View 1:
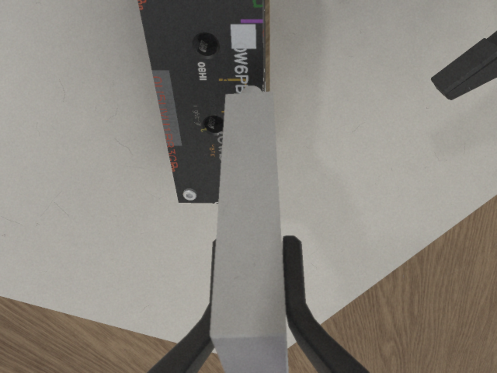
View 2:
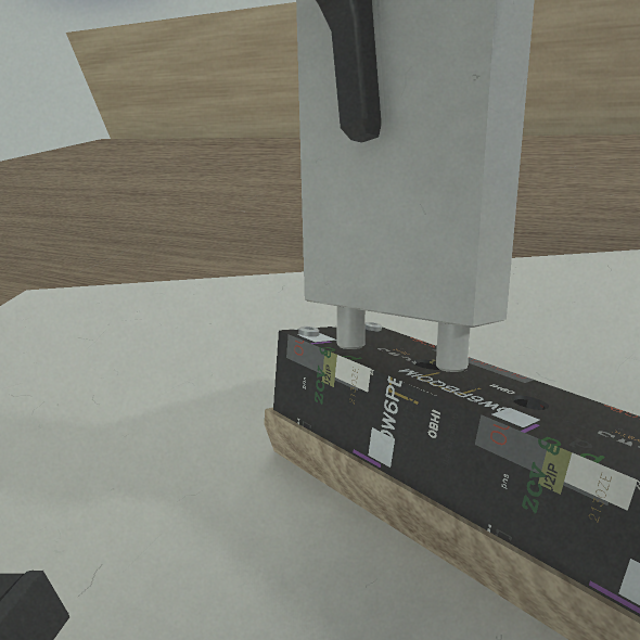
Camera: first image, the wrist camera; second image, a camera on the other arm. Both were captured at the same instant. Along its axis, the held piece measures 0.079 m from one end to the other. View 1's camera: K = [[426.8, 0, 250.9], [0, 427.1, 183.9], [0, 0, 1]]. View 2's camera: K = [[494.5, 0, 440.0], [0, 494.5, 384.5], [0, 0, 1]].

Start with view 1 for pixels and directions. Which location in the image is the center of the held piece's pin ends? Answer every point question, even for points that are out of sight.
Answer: (255, 128)
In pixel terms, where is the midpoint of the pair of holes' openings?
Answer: (210, 88)
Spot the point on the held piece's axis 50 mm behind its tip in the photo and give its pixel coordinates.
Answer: (256, 259)
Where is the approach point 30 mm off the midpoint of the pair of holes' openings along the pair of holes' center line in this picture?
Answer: (196, 145)
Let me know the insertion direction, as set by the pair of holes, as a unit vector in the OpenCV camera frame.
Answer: [0.05, -0.67, 0.74]
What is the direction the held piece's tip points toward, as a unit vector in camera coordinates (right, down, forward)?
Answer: [0.00, -0.75, 0.66]
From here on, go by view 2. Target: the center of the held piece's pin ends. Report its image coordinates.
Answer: (397, 356)
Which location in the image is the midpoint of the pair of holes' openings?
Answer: (476, 382)
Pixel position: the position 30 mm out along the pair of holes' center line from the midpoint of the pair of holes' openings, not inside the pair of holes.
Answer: (502, 251)
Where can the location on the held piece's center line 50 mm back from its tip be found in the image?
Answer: (404, 105)
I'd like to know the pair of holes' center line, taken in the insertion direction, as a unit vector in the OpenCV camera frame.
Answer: [-0.17, 0.94, 0.30]
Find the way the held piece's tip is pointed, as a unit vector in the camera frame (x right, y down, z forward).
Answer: [-0.05, 0.96, 0.28]
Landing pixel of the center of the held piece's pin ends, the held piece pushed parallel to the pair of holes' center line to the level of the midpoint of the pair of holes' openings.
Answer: (395, 373)
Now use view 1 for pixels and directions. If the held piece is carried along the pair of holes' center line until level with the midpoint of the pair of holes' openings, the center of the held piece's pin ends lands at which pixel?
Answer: (255, 121)
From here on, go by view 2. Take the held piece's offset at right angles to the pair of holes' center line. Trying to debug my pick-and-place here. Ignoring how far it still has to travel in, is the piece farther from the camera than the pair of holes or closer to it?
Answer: Closer
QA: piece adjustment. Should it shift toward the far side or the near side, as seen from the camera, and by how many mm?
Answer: Far side, 4.4 mm
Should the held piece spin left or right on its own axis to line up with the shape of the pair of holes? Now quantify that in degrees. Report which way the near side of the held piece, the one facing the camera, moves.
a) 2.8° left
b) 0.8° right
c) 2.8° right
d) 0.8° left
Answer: a
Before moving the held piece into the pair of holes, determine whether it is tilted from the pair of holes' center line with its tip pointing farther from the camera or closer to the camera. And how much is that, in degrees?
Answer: closer, 1.2°
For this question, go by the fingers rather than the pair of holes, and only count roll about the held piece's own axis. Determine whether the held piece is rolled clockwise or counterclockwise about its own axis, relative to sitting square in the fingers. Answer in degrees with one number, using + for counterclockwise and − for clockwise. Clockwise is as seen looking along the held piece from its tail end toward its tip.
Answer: +4.6
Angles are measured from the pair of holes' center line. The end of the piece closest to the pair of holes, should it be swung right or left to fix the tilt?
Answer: It should be swung left.
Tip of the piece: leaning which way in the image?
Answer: Right
